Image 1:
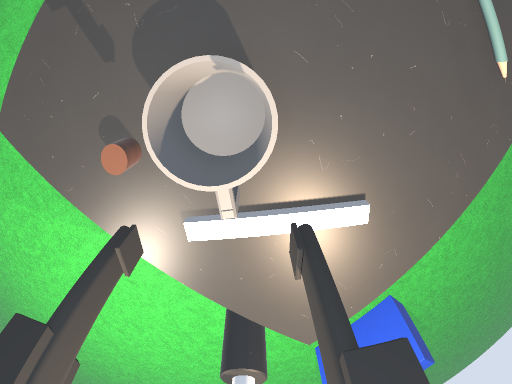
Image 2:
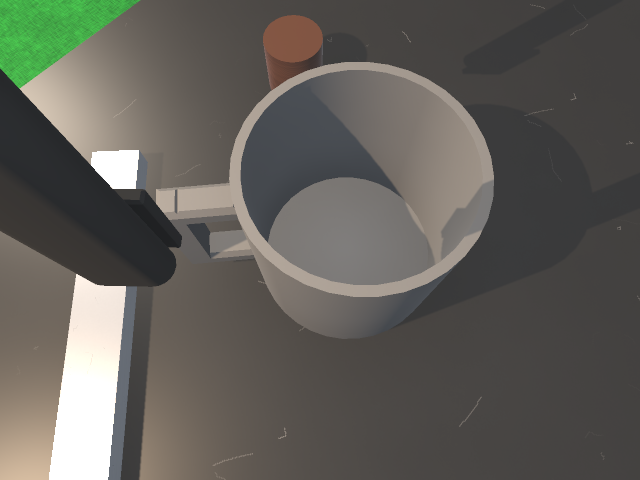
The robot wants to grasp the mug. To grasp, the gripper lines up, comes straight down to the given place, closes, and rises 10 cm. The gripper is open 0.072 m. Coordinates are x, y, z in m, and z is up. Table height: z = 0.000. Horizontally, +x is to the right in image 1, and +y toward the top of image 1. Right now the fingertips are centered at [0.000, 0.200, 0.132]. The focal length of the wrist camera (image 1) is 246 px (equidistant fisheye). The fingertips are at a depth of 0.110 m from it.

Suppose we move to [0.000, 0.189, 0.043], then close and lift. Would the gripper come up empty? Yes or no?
No

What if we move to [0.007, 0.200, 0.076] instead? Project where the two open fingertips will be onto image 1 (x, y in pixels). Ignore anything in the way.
[181, 194] and [288, 191]

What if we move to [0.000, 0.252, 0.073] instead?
[166, 117] and [279, 111]

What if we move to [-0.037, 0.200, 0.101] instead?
[109, 209] and [217, 208]

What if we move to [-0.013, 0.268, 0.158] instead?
[51, 103] and [264, 71]

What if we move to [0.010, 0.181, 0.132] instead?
[166, 270] and [306, 269]

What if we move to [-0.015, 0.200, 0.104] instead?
[136, 211] and [255, 210]

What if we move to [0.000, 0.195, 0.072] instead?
[174, 198] and [277, 195]

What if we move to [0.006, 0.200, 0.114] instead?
[162, 221] and [296, 218]
